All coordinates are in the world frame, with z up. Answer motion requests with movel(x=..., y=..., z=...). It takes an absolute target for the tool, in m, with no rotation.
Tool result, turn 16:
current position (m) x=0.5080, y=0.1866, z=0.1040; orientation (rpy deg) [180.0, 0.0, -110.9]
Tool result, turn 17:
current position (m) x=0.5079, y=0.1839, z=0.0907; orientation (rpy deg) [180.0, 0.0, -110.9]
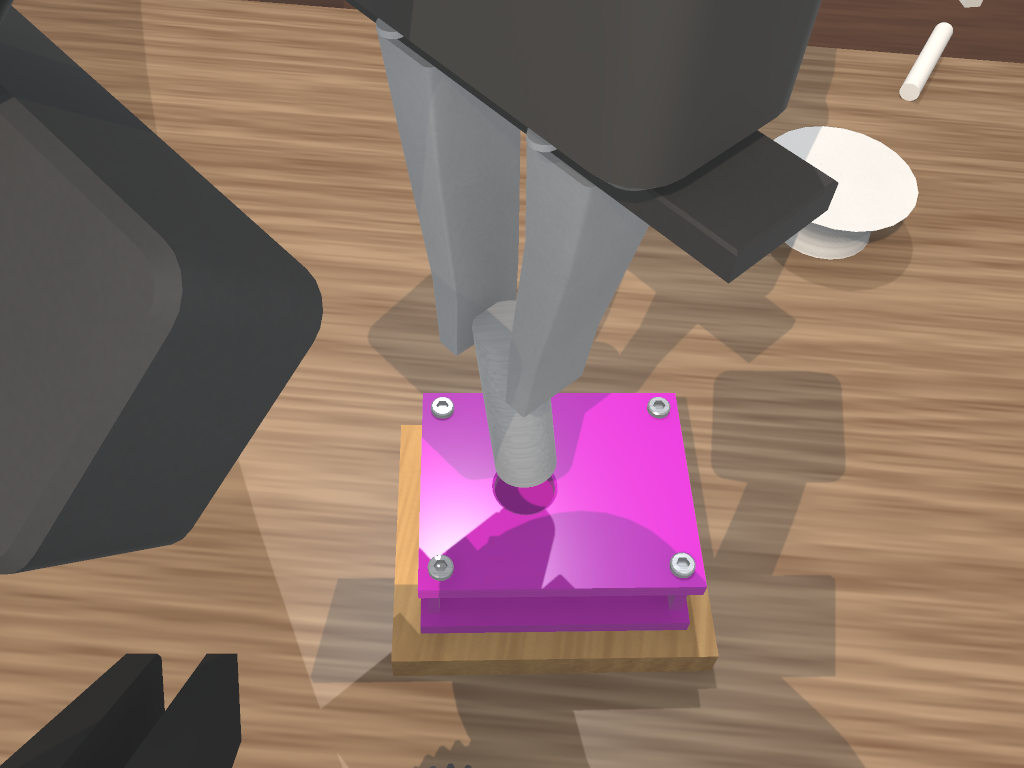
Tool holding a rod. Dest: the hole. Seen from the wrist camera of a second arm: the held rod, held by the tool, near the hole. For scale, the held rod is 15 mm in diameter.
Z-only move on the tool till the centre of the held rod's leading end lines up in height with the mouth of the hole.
movel(x=0.5079, y=0.1839, z=0.0726)
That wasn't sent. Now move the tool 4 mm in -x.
movel(x=0.5039, y=0.1839, z=0.0907)
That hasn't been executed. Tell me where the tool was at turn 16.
x=0.5080, y=0.1866, z=0.1040
